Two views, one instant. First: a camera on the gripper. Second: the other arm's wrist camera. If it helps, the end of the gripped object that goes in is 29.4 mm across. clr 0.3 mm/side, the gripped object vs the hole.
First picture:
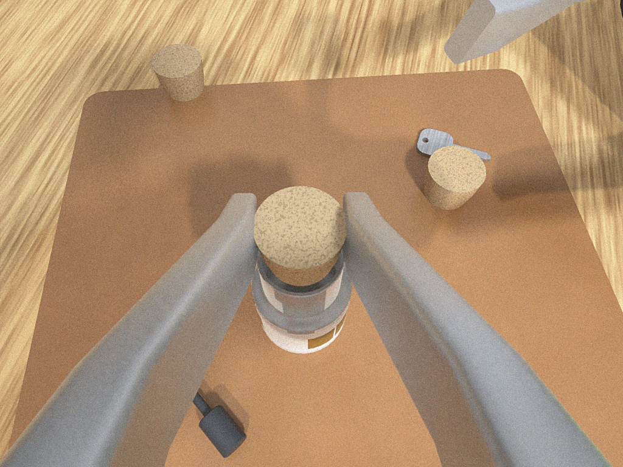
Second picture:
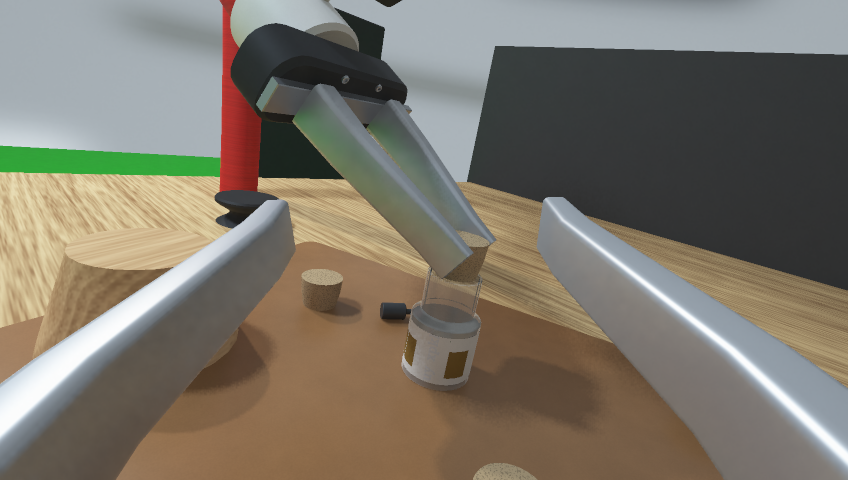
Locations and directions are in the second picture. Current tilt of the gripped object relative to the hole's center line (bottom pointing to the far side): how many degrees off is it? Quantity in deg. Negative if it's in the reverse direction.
0
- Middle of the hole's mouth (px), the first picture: (300,255)
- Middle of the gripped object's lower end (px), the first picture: (300,254)
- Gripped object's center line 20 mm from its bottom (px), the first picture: (300,228)
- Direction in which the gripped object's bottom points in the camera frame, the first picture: [0.00, 0.47, 0.88]
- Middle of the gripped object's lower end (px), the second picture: (455,273)
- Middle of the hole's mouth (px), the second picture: (455,273)
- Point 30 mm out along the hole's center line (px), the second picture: (465,225)
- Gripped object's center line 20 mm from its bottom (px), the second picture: (462,241)
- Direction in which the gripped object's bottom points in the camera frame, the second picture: [-0.18, 0.94, 0.28]
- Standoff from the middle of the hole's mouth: 0.2 mm
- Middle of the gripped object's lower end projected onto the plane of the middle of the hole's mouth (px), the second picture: (455,273)
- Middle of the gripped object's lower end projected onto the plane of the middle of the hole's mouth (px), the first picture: (300,255)
